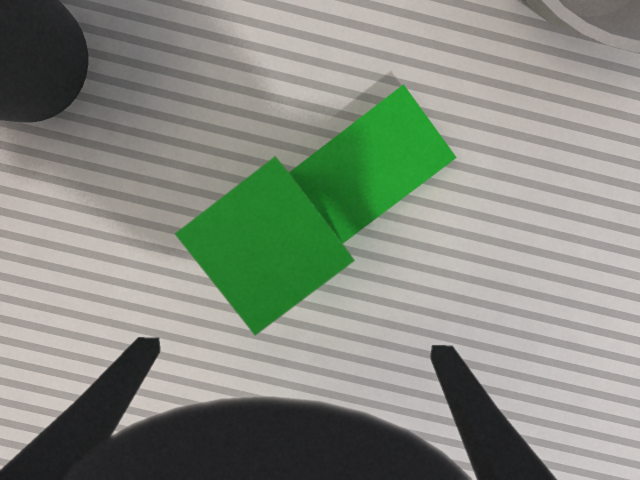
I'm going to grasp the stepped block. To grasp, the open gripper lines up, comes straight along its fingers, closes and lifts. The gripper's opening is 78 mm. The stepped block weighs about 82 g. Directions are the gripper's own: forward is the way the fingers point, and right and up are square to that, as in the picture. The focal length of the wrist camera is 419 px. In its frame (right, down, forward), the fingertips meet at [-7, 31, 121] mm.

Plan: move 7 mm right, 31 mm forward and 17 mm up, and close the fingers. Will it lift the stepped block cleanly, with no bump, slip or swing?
No.

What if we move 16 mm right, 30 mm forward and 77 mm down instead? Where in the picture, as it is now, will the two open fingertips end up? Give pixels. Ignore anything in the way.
[242, 461] and [429, 466]

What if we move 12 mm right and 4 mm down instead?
[203, 356] and [471, 363]
